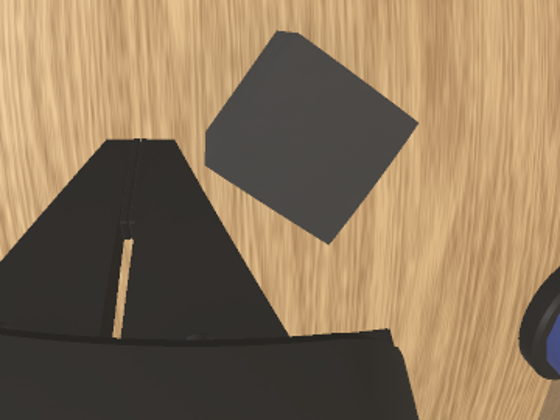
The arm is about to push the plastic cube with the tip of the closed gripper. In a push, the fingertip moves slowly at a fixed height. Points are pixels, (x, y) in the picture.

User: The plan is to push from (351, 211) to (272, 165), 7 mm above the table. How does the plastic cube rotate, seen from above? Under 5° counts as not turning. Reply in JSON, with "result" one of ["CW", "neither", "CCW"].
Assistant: {"result": "CW"}
